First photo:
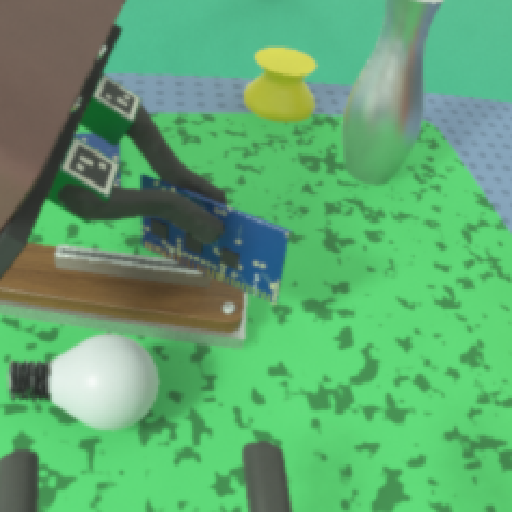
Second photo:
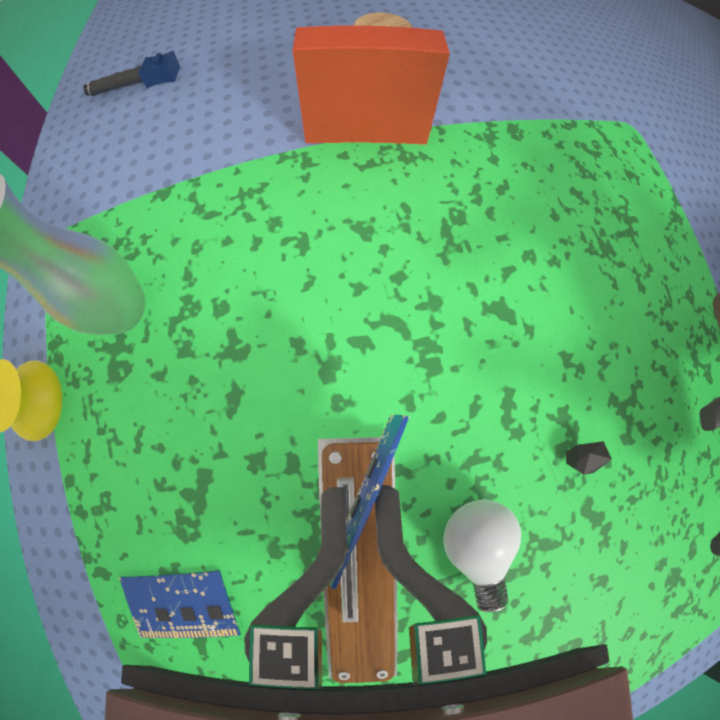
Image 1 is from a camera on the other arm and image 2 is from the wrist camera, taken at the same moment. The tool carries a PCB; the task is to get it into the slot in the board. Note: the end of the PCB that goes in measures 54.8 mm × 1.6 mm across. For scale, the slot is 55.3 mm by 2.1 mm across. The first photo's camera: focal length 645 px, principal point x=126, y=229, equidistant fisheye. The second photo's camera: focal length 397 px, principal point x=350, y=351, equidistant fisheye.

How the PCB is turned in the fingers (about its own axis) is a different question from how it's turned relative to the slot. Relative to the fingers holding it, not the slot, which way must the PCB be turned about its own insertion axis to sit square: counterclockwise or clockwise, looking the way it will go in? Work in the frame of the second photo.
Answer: Counterclockwise
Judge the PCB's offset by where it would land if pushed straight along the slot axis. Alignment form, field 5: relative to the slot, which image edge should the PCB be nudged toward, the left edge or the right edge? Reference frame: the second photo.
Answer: Left edge
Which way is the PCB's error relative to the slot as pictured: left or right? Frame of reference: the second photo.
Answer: Right
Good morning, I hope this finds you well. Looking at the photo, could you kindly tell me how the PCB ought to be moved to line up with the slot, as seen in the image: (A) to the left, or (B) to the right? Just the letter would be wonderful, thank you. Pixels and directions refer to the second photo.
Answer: A
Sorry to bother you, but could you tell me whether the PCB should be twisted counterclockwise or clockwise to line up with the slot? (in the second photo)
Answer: Counterclockwise
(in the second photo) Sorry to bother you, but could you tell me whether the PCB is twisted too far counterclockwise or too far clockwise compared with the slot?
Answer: Clockwise
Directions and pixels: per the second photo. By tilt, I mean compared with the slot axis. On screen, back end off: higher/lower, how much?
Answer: Lower, 2°
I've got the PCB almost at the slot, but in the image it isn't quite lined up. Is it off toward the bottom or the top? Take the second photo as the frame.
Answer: top
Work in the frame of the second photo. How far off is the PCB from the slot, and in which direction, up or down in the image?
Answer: 28.1 mm up
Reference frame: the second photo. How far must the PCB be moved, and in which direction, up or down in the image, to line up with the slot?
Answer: 28.1 mm down
